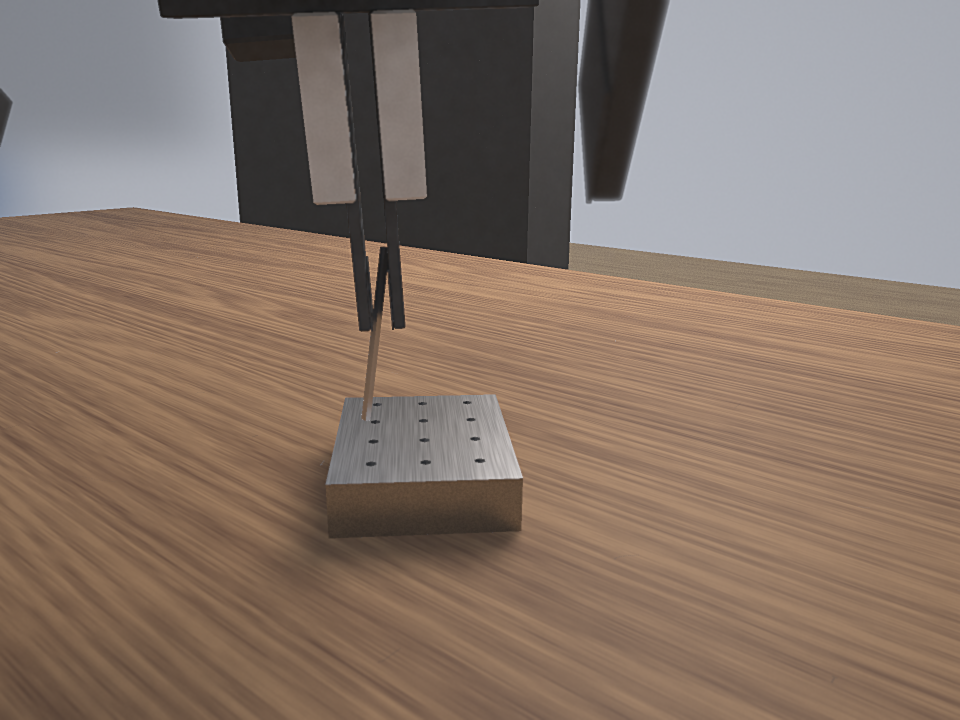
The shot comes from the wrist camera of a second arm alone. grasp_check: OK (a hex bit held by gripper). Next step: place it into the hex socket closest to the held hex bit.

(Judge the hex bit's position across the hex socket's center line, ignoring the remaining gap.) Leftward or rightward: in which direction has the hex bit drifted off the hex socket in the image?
Leftward
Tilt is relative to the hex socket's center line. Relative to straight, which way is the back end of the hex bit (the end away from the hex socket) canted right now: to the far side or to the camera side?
Camera side
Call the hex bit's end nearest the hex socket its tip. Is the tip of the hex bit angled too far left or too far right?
Too far left
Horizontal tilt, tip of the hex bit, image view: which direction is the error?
Left
